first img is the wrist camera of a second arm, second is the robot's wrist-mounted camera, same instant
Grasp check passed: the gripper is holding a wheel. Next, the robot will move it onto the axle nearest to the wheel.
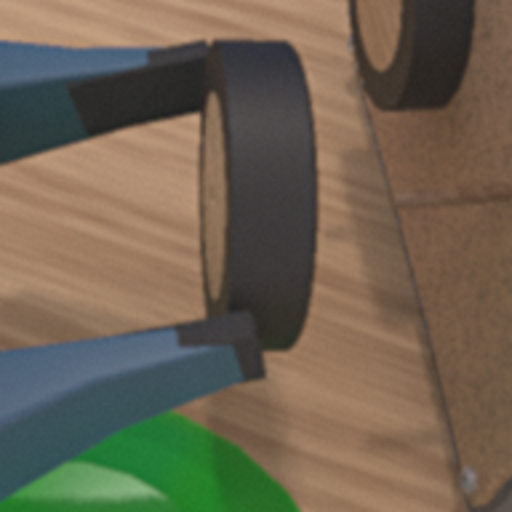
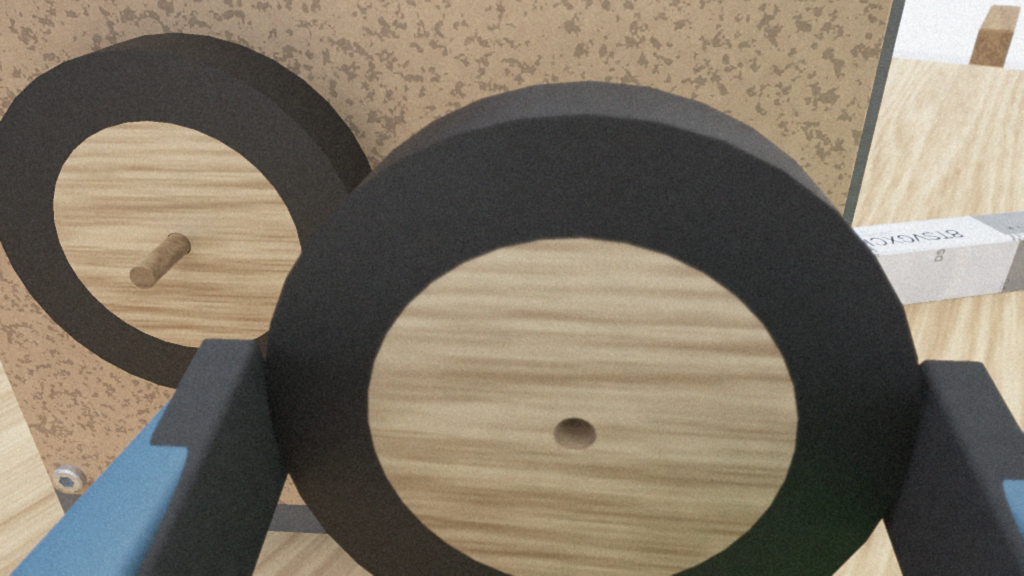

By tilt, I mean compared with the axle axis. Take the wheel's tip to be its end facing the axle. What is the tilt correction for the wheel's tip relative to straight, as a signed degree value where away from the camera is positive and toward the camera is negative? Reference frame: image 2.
-3°
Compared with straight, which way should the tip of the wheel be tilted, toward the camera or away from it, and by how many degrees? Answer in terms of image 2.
Toward the camera, 3°
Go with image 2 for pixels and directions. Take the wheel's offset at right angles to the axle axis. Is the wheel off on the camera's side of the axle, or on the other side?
the camera's side
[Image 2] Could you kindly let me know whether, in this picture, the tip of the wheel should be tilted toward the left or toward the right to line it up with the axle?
The tip should be tilted toward the left.
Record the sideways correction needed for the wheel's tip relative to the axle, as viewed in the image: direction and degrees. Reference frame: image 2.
Left, 3°
